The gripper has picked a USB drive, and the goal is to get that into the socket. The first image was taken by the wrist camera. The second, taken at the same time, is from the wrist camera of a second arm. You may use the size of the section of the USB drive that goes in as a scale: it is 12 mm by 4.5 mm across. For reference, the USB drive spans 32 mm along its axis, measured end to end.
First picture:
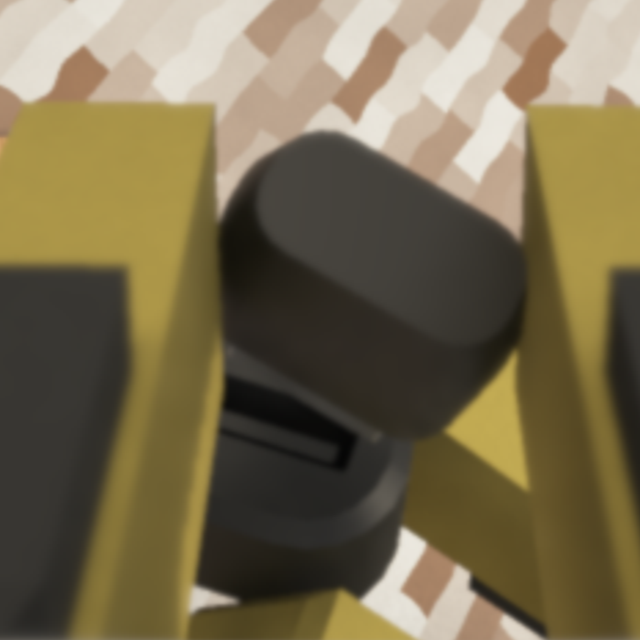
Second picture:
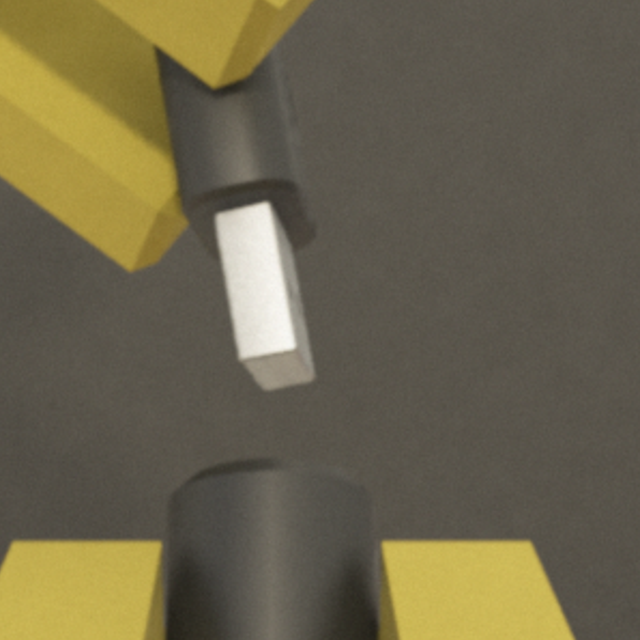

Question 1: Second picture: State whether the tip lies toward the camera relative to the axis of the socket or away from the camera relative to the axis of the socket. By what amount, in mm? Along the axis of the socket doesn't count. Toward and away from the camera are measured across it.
Toward, 2.8 mm

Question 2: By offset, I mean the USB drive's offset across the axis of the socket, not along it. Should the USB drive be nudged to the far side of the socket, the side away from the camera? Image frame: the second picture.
Yes

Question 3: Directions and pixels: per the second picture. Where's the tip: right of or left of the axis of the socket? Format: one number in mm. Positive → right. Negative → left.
0.1

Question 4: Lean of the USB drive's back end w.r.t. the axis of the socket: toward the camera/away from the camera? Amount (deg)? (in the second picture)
Toward, 11°

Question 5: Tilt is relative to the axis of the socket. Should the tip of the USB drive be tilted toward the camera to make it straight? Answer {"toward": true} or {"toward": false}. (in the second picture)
{"toward": true}

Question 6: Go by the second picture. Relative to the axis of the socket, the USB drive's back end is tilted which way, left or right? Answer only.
Left

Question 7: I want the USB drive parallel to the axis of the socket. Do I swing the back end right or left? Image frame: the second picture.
Right

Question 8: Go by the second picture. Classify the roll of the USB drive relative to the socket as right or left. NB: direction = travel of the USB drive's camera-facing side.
Left

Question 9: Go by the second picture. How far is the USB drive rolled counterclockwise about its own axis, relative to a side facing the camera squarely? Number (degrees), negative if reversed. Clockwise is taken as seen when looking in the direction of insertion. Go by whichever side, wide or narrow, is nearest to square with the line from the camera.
-6

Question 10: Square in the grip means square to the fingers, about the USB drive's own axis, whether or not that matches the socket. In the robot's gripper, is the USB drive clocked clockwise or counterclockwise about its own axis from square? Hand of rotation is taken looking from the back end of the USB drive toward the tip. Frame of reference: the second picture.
Clockwise
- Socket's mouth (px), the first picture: (278, 420)
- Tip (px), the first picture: (315, 373)
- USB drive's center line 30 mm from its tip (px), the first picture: (386, 246)
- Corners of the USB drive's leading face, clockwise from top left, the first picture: (258, 303), (404, 389), (373, 443), (225, 356)
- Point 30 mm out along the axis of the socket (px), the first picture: (278, 210)
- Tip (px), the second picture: (279, 371)
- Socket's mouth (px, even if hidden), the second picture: (278, 497)
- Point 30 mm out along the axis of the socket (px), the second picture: (278, 167)
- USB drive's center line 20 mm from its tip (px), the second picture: (236, 136)
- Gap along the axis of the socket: 9.6 mm
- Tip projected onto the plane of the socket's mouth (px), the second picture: (279, 485)
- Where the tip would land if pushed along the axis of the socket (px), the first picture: (313, 431)

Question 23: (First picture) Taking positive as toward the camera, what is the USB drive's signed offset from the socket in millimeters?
+0.8 mm

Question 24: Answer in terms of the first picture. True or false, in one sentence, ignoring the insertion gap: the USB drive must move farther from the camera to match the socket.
True, it must move farther from the camera.

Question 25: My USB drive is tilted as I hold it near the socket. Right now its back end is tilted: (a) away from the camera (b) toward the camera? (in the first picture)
b

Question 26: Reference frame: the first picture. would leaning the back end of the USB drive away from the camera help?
yes
